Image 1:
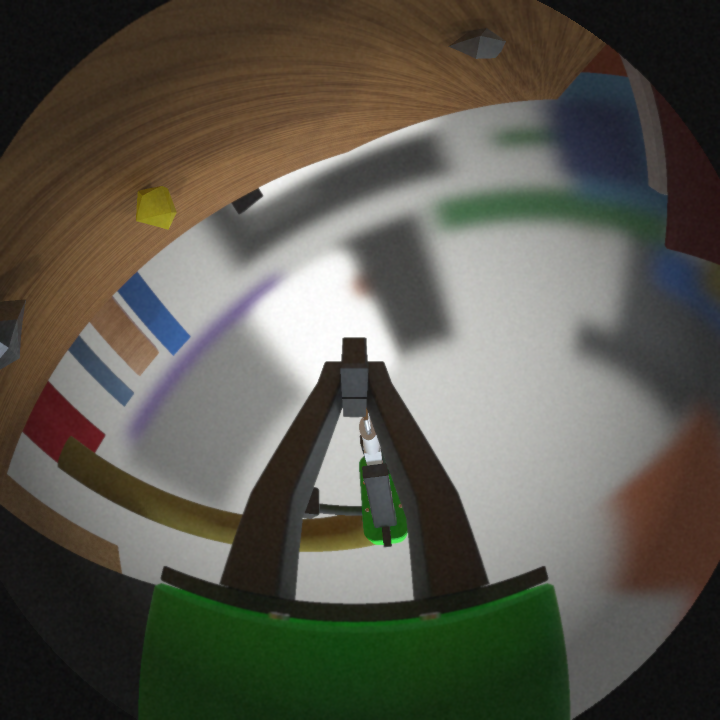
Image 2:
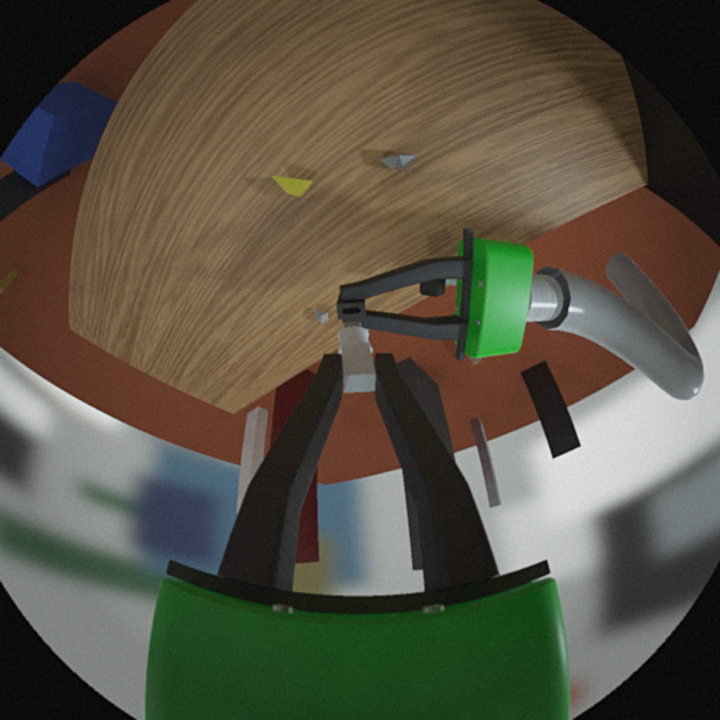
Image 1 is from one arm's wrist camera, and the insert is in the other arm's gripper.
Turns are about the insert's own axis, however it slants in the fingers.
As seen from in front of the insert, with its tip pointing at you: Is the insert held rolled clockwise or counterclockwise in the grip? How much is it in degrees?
0 degrees
